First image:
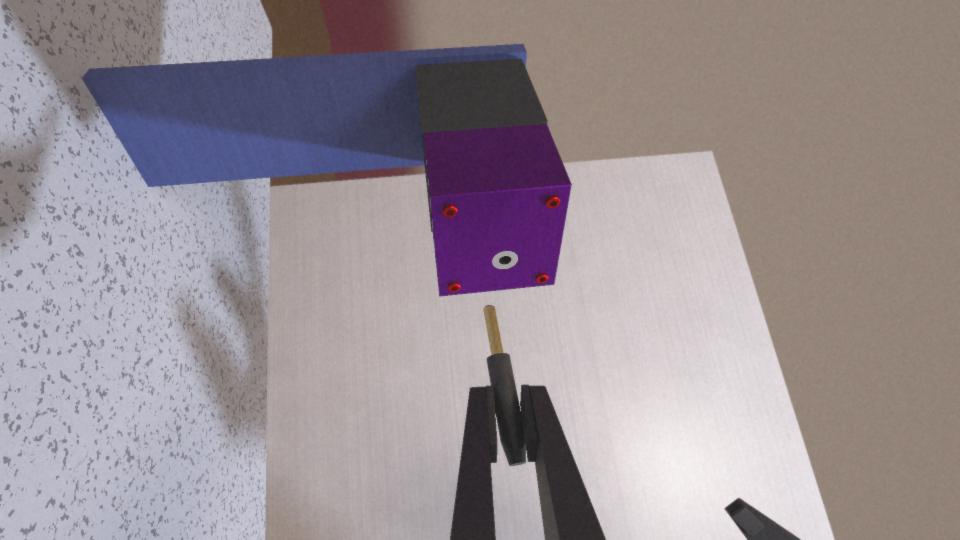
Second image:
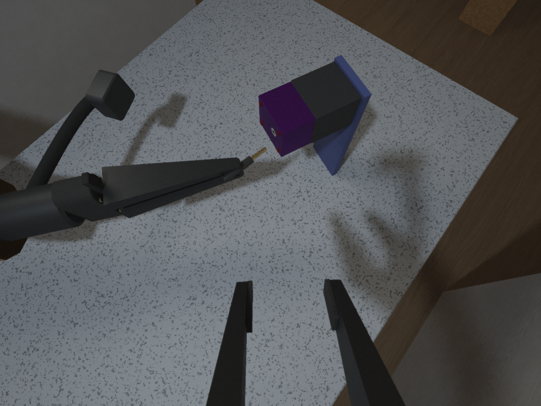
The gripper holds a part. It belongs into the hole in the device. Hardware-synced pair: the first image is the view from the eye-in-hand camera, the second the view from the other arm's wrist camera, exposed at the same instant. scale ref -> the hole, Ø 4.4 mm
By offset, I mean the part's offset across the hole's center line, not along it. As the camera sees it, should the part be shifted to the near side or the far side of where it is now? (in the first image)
the near side

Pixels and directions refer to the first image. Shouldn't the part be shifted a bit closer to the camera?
Yes

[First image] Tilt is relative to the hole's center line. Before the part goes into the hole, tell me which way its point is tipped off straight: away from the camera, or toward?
Toward

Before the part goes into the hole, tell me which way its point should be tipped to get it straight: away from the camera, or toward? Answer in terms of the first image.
Away

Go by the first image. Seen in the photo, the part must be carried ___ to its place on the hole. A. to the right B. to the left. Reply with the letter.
A

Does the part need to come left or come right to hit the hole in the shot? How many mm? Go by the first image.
Right, 8.6 mm
